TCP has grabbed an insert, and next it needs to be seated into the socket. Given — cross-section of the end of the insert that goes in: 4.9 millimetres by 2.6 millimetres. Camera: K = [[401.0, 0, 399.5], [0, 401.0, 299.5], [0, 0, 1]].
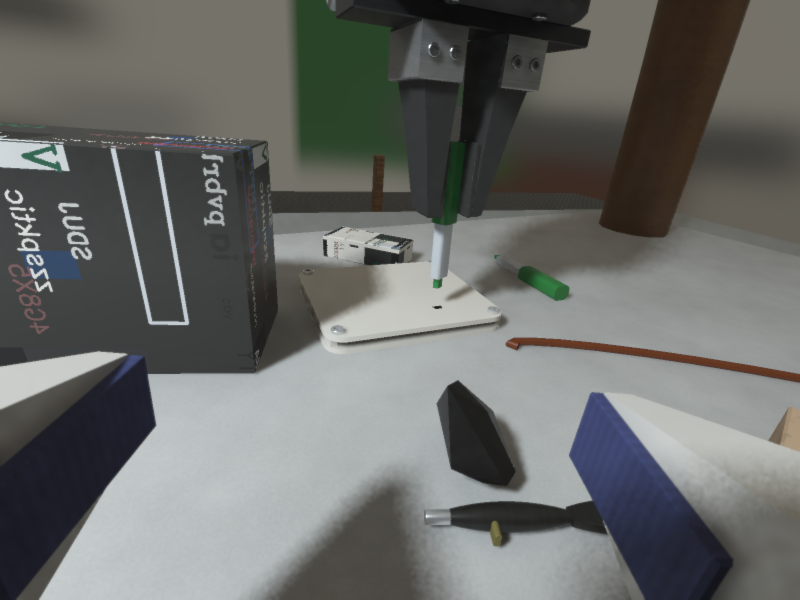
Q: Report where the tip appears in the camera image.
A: [437, 287]
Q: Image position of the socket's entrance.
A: [437, 307]
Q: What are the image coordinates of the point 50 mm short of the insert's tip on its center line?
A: [448, 180]
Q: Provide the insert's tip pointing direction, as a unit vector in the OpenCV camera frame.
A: [-0.05, 0.90, 0.43]
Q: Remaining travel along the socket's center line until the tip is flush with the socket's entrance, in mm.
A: 10.2 mm
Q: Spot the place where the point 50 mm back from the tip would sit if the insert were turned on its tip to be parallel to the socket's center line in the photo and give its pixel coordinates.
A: [450, 180]
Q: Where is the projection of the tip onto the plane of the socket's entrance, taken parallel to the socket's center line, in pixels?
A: [435, 306]
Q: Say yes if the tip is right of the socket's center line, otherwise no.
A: no
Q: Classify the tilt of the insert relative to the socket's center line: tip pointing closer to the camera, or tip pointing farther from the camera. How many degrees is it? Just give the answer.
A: farther, 1 deg
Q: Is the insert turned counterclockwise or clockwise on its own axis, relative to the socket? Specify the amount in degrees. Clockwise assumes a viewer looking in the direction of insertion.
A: Hard to tell from this view: probably between 20 deg counterclockwise and 66 deg counterclockwise. A closer look or another angle would help.
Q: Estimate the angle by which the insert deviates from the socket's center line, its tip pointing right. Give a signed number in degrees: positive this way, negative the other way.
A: 1
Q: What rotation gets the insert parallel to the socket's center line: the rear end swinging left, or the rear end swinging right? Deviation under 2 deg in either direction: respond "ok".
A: ok
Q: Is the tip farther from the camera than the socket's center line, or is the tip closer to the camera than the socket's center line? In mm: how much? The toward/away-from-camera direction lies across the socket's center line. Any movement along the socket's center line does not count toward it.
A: farther, 1.2 mm
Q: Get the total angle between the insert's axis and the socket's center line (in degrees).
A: 1 deg
